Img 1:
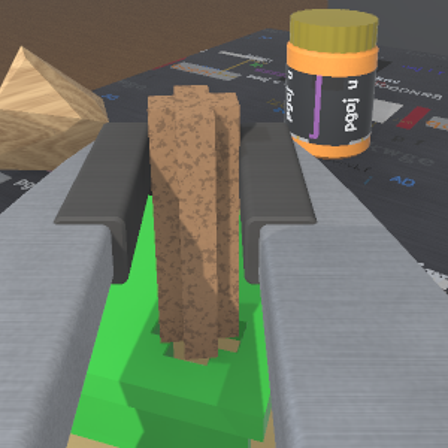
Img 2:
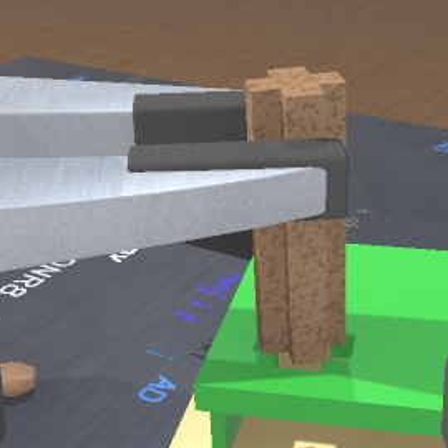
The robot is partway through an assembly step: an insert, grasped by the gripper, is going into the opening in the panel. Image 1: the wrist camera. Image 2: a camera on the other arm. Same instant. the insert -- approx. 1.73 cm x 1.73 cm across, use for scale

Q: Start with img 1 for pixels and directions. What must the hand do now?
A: Turn the insert 22° clockwise, as seen from its back end. Then slide it straight in.
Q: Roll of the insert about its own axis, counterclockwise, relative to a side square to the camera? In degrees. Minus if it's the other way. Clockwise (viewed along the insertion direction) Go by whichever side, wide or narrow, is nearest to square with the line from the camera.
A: 2
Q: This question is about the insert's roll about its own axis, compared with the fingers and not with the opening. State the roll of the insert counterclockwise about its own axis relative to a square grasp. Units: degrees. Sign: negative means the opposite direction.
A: 6
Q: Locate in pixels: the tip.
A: (198,328)
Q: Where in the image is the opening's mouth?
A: (200,326)
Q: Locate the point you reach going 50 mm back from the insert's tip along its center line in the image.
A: (193,126)
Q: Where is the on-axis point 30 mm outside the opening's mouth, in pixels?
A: (198,212)
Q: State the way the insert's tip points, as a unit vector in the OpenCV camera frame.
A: [0.01, 0.94, 0.34]
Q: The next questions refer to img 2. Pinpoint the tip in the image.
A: (301,340)
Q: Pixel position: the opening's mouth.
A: (305,342)
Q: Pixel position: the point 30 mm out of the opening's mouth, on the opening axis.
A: (305,211)
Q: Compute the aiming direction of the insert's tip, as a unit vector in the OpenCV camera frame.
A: [0.04, 0.88, 0.48]
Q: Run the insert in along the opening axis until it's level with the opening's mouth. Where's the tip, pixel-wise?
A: (301,341)
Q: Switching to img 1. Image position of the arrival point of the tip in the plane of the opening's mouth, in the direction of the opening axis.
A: (198,329)
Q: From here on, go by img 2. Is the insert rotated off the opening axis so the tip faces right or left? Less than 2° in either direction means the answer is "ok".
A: ok
